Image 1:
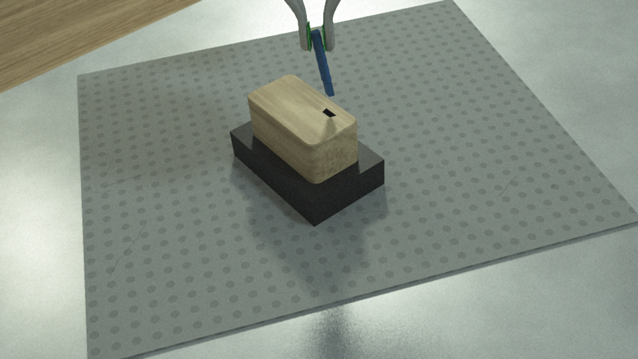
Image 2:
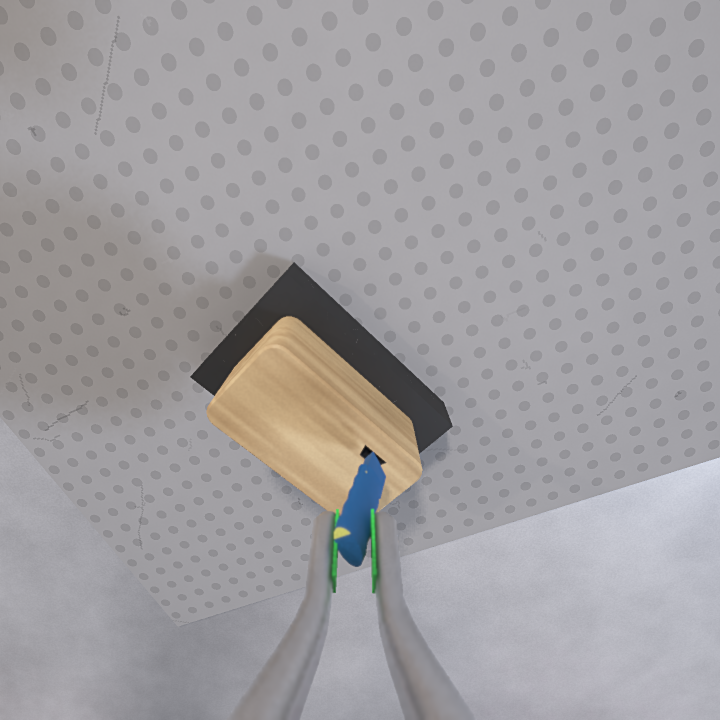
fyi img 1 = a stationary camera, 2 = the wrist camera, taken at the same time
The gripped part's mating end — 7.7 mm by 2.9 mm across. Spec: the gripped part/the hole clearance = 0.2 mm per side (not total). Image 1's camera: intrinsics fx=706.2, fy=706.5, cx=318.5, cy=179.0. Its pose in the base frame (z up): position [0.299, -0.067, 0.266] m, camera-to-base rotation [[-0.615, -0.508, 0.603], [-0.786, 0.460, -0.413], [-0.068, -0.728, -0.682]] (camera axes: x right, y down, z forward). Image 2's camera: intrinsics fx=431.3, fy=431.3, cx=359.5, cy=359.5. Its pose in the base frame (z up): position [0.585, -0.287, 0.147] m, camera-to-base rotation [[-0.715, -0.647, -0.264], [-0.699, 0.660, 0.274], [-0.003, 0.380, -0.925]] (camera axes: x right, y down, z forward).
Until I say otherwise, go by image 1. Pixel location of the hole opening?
[328, 113]

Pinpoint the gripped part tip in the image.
[329, 94]

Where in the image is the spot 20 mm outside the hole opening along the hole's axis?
[326, 81]

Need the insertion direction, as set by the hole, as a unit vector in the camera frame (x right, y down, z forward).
[0.07, 0.73, 0.68]

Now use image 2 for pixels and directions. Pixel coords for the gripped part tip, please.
[375, 465]

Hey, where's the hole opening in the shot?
[371, 457]

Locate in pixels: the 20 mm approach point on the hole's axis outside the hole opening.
[373, 505]

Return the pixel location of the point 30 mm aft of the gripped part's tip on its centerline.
[352, 534]

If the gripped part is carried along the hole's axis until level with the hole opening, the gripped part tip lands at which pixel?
[374, 445]

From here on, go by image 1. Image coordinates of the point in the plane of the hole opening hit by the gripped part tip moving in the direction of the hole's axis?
[330, 108]

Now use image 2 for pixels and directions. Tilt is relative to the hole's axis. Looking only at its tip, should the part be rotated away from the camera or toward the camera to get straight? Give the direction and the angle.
Toward the camera, 10°

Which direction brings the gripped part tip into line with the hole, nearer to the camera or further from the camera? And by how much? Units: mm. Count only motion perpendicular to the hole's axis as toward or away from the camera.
further, 4.0 mm

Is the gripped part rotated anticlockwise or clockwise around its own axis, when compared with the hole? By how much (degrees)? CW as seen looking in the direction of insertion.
clockwise, 18 degrees

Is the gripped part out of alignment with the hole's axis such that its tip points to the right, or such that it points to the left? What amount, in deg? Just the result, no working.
right, 10 degrees

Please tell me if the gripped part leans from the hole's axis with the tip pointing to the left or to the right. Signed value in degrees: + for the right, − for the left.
+10
